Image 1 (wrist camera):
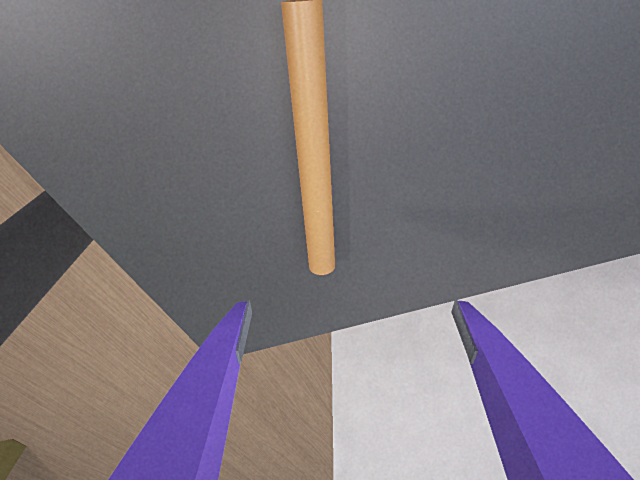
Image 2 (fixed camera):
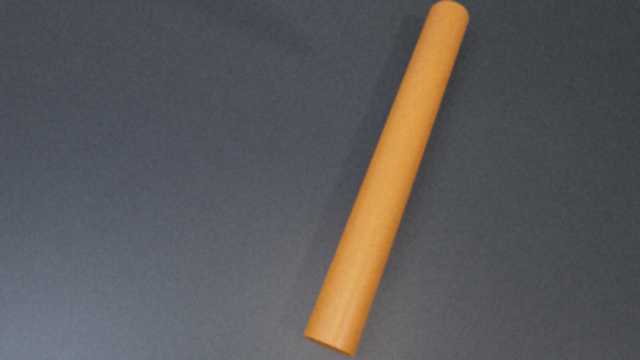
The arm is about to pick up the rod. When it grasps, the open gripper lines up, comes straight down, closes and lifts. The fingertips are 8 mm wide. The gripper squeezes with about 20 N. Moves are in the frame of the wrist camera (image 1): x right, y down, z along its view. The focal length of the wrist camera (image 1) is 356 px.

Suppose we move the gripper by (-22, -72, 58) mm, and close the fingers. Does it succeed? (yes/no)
yes

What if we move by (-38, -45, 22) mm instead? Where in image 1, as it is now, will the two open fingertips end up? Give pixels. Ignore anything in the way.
(183, 208) and (359, 206)

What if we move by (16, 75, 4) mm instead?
(289, 471) and (486, 472)

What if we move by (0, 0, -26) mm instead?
(237, 319) and (479, 319)

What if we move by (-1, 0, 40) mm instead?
(263, 292) and (423, 292)

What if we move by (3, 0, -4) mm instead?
(256, 308) and (463, 307)

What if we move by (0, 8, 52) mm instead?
(268, 303) and (419, 302)

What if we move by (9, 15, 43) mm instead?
(282, 319) and (440, 319)

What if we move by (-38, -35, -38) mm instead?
(114, 221) and (380, 219)
